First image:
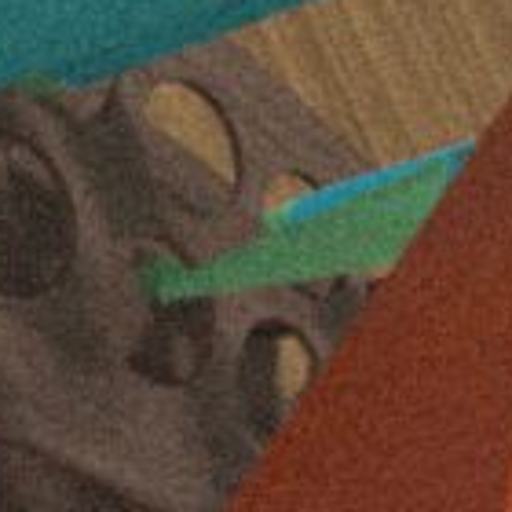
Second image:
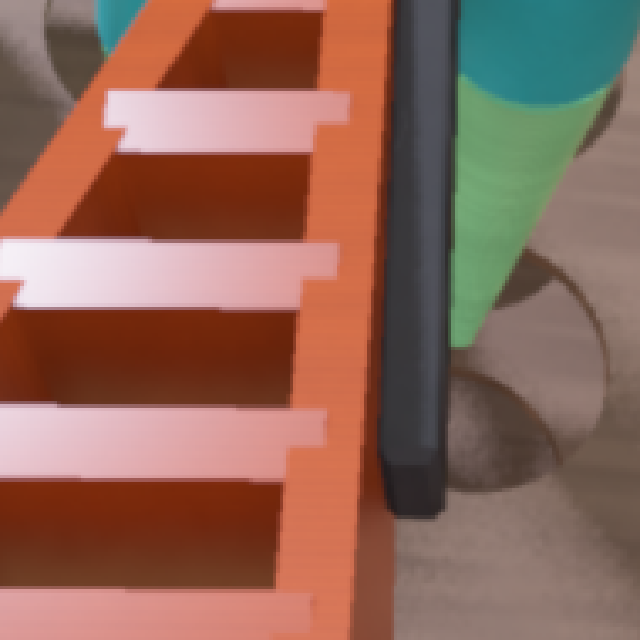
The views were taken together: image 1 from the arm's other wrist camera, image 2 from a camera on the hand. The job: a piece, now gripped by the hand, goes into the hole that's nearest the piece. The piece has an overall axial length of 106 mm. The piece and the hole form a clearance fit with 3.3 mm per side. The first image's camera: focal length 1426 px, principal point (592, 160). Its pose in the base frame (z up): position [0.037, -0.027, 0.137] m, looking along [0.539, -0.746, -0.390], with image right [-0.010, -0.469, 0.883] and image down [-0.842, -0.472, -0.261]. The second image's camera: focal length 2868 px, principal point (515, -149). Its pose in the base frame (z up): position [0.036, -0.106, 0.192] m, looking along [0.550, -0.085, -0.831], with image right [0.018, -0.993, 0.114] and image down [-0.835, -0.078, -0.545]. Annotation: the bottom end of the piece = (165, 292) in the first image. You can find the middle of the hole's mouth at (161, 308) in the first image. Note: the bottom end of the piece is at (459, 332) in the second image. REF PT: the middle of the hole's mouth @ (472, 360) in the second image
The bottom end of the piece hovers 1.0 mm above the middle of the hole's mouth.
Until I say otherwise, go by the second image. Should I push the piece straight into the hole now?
Yes. It's lined up and straight, so guide it straight in.
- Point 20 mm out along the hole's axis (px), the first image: (324, 261)
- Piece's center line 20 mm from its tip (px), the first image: (329, 243)
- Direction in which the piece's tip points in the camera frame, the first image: [-0.88, 0.26, 0.39]
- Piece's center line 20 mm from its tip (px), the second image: (497, 174)
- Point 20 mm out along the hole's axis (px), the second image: (511, 205)
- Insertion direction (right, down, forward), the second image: [-0.11, 0.54, 0.83]
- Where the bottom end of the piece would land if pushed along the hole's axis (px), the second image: (457, 339)
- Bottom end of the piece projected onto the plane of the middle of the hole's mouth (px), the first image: (157, 294)
